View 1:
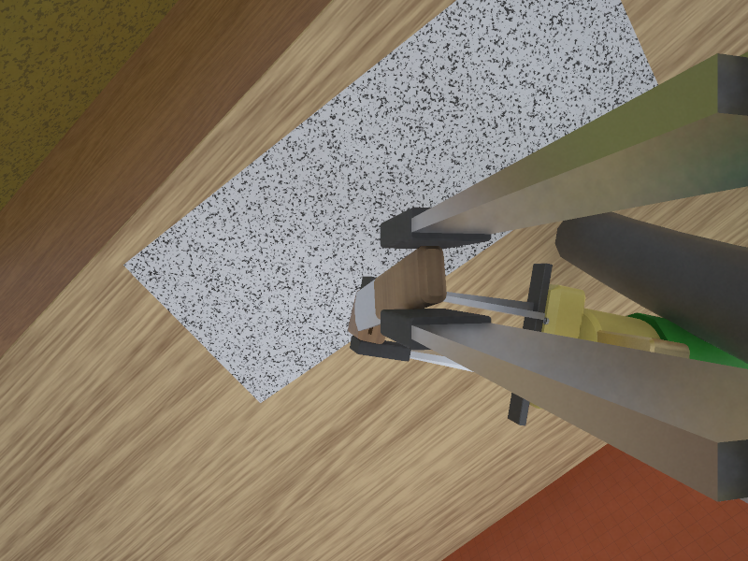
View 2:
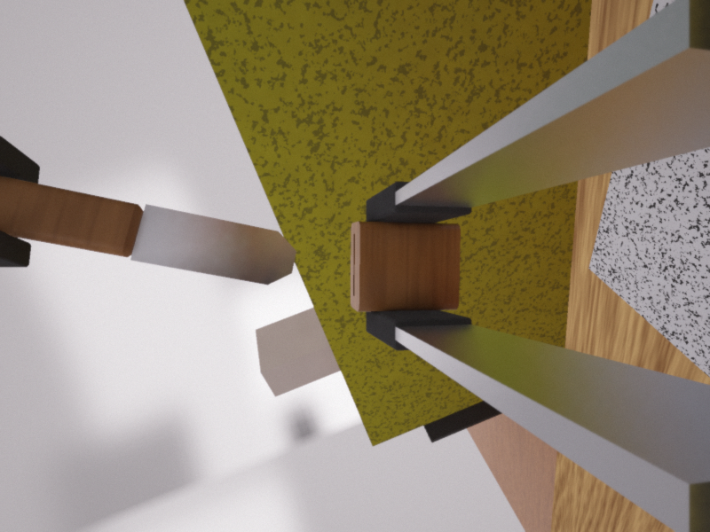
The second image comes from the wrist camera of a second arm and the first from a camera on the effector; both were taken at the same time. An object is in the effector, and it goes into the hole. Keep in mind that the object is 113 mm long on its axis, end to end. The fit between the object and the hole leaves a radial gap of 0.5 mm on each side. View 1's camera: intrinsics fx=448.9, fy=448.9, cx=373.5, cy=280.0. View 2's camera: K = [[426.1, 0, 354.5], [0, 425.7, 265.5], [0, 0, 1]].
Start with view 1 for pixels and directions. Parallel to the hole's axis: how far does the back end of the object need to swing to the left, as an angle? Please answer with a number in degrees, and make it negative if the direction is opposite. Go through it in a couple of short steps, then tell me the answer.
Tip at (355, 313)
50 mm back along its center line: (380, 300)
If it were straight, that would be at (376, 321)
The difference has a component of 3.8 px to the right
At about 2.18 px/mm, that's 3.8 / 2.18 = 1.7 mm
Its back end leans asin(1.7 / 50) = 2° that way, so its tip points to the left
Answer: 2
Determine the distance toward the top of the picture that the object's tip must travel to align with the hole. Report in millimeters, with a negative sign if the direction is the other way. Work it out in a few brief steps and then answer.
Tip at (355, 313), hole at (373, 316)
Gap along the axis ≈ 20.2 mm
Pushed straight in, it lands at (349, 310)
Its miss has a component of 6.4 px toward the top of the picture
Scale that way ≈ 1.67 px/mm
Offset = 6.4 / 1.67 = 3.8 mm
Answer: -3.8
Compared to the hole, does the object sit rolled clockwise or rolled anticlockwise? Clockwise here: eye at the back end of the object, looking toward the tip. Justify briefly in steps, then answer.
Across its tip, its midline runs from (355, 305) to (355, 321)
Matched to the hole, that would run from (357, 305) to (354, 320)
So it's rolled about 13° anticlockwise
Answer: anticlockwise
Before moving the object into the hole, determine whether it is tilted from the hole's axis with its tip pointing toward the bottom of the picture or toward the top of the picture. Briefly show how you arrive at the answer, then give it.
Tip at (355, 313)
50 mm back along its center line: (380, 300)
If it were straight, that would be at (376, 321)
The difference has a component of 20.9 px toward the top of the picture
At about 2.25 px/mm, that's 20.9 / 2.25 = 9.3 mm
Its back end leans asin(9.3 / 50) = 11° that way, so its tip points toward the bottom of the picture
Answer: down
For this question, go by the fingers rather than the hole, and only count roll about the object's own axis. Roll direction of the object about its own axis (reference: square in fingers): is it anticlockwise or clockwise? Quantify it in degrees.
0 degrees
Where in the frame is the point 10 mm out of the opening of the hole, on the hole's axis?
(377, 318)
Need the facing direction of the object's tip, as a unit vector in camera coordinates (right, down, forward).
[-0.26, 0.18, 0.95]
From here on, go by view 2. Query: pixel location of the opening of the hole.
(354, 264)
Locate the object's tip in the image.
(294, 262)
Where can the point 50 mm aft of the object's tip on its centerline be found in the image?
(155, 235)
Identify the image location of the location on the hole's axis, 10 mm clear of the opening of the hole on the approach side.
(325, 264)
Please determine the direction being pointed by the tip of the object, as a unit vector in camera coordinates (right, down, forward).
[0.97, 0.19, 0.18]
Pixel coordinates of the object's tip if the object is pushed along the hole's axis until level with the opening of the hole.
(347, 262)
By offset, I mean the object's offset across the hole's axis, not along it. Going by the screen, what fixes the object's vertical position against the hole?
Bring it lower
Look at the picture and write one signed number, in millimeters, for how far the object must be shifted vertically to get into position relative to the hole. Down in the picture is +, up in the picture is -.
+0.9 mm
